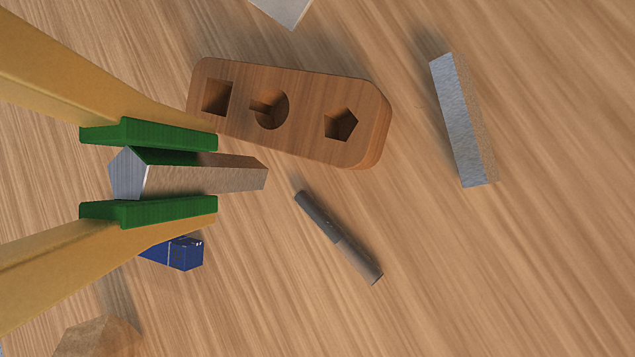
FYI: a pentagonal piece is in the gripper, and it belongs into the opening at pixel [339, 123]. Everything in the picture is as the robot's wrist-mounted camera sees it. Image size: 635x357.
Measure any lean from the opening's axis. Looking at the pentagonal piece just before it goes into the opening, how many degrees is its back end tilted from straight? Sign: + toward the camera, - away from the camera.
+4°
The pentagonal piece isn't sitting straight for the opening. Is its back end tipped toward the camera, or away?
Toward
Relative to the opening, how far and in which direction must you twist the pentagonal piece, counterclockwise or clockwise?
Twist it 15° clockwise.
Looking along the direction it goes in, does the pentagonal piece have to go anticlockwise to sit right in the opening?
No
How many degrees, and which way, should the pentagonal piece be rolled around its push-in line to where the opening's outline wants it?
15° clockwise.
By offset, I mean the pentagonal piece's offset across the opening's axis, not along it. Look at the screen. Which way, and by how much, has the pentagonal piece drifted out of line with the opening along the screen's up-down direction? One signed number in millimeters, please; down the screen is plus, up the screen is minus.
+30.3 mm
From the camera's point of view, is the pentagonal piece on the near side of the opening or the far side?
The far side.
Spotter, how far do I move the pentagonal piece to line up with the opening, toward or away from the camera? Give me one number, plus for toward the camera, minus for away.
+31.5 mm
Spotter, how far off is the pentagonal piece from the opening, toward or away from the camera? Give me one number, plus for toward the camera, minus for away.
-31.5 mm
